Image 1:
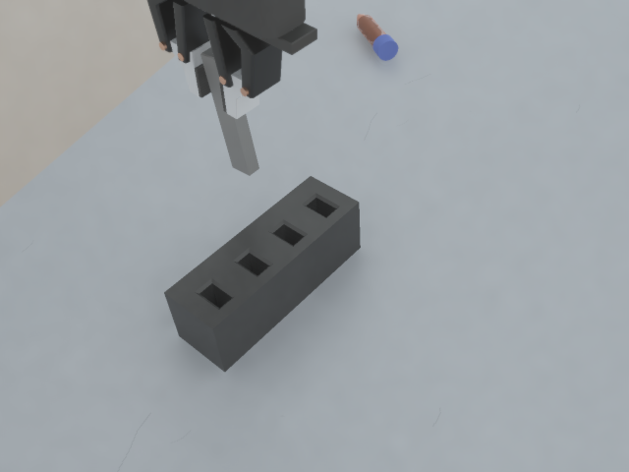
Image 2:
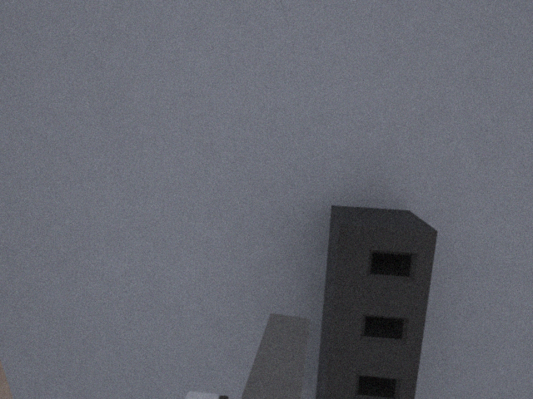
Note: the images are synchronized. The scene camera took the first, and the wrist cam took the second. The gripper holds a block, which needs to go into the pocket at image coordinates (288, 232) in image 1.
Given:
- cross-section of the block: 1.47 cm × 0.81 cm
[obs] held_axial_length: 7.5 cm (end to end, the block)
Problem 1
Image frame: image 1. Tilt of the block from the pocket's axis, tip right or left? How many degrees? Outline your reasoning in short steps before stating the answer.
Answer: Tip at [246, 168]
30 mm back along its center line: [234, 126]
If it were straight, that would be at [238, 127]
The difference has a component of 3.9 px left
At about 1.82 px/mm, that's 3.9 / 1.82 = 2.1 mm
Its back end leans asin(2.1 / 30) = 4° that way, so its tip points right
Final answer: Right, 4 degrees
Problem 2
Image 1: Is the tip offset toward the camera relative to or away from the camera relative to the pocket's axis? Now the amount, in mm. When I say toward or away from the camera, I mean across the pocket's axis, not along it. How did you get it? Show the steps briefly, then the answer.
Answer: Image 1: tip at [246, 168], pocket at [288, 232]
Image 2: tip at [289, 325], pocket at [384, 329]
Let g be the gap along the axis, d the offset away from image 1's camera, and s the offset to the right in image 1
s ≈ -18.1 mm
In image 1 it looks 40.1 mm out along the axis: 0.7 g + 0.71 d + 0.02 s = 40.1
In image 2 it looks -12.2 mm out along the axis: 0.52 g - 0.78 d - 0.34 s = -12.2
Solving: g = 20.2 mm, d = 37.0 mm
Final answer: Away, 37.0 mm
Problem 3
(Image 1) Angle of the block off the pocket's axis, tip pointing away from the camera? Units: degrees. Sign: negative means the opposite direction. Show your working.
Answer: If it were straight, the block would be seen about 50° from end-on
It's seen about 54° from end-on
Its back end leans 54 - 50 = 4° away from the camera, so its tip points toward the camera
Final answer: -4
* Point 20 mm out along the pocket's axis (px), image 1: [284, 207]
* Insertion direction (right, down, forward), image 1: [0.06, 0.69, 0.72]
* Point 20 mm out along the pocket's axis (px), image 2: [396, 358]
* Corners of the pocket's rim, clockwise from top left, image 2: [366, 318], [405, 321], [402, 341], [364, 338]
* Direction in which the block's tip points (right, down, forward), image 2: [0.18, -0.19, 0.97]
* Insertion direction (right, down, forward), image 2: [0.09, -0.18, 0.98]
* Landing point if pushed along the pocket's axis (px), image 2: [291, 300]
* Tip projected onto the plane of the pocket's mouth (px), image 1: [250, 194]
